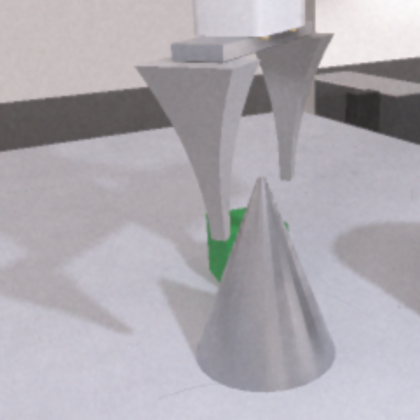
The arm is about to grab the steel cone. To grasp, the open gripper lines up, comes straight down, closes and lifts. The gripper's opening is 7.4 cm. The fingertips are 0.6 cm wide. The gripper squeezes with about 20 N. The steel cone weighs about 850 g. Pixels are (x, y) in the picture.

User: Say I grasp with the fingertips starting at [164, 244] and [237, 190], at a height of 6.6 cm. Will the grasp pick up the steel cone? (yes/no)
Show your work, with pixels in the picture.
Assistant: Way in: clear.
Between the pads: nothing. They close 1.7 cm to the side of it.
Answer: no
